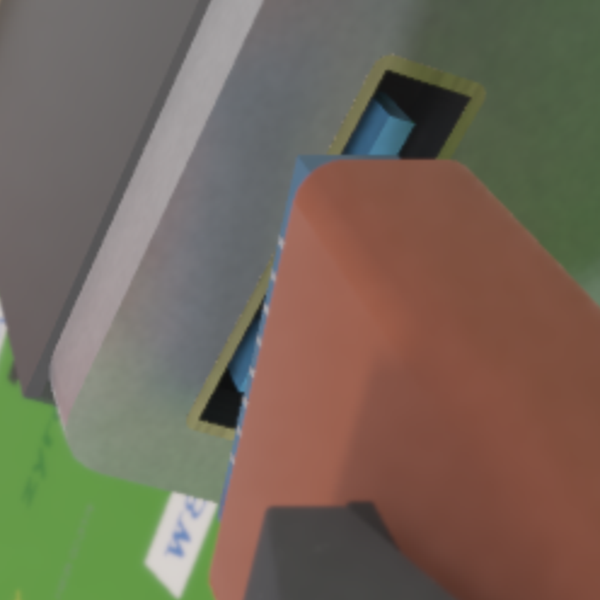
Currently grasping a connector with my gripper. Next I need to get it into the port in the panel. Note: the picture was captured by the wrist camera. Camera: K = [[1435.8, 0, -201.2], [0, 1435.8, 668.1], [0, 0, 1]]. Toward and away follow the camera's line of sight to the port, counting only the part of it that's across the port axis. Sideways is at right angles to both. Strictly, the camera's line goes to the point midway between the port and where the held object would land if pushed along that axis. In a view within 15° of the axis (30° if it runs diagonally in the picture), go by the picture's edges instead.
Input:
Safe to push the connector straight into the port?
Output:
Not yet. Roll the connector 16° clockwise, as seen from its tail end. Shift the connector 4 mm to the right. Then push it straight in.
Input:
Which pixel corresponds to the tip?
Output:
[298, 349]
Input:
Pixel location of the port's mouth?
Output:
[324, 270]
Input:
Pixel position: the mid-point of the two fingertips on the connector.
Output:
[451, 571]
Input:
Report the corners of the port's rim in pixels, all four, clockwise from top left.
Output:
[385, 68], [472, 96], [272, 440], [197, 419]
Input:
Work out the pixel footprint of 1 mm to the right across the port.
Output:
15.7
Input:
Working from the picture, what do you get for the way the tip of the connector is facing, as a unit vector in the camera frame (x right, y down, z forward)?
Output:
[0.00, -0.64, 0.77]
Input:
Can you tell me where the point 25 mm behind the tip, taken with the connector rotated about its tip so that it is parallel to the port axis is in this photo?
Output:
[422, 568]
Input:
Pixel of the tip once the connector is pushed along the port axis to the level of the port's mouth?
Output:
[270, 300]
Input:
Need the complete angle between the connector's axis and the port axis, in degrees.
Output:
0°
